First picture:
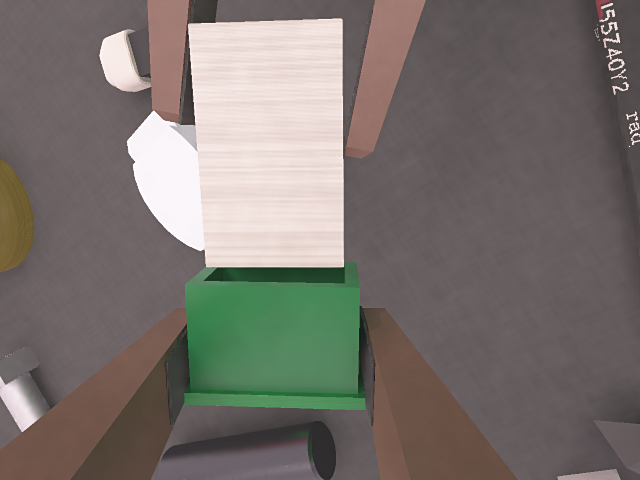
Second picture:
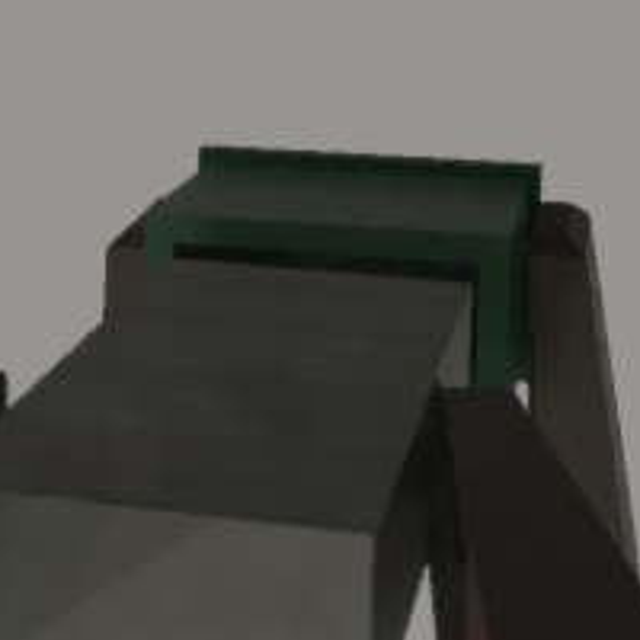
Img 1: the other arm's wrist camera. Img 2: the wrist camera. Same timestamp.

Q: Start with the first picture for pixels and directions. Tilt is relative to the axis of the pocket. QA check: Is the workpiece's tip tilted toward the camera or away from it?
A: The tip is tilted 2° away from the camera.
